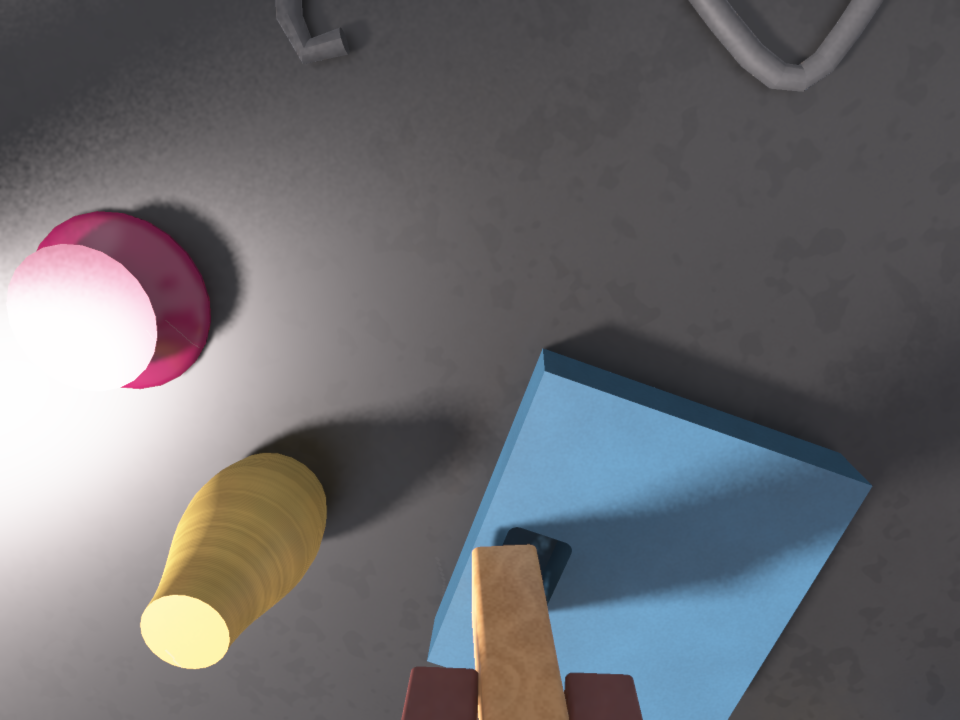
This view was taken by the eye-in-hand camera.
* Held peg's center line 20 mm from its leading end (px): (512, 655)
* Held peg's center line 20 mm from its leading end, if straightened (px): (500, 644)
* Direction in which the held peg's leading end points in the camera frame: [-0.07, -0.46, 0.88]
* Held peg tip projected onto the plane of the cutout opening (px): (503, 575)
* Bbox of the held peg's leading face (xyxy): [471, 544, 536, 618]
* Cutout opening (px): (525, 575)
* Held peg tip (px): (503, 582)
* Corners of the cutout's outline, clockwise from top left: (511, 524), (575, 545), (538, 624), (477, 604)
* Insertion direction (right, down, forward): [0.05, -0.32, 0.95]
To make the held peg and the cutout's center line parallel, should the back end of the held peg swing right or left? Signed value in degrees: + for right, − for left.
-7
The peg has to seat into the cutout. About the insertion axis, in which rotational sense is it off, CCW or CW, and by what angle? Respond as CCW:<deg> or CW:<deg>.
CCW:19
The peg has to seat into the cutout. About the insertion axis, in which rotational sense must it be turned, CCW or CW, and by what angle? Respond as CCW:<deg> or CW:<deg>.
CW:19
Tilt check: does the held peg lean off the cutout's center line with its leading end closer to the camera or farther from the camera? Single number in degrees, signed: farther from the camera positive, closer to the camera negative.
-9
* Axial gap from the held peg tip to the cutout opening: 0.0027 m
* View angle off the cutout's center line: 37 deg
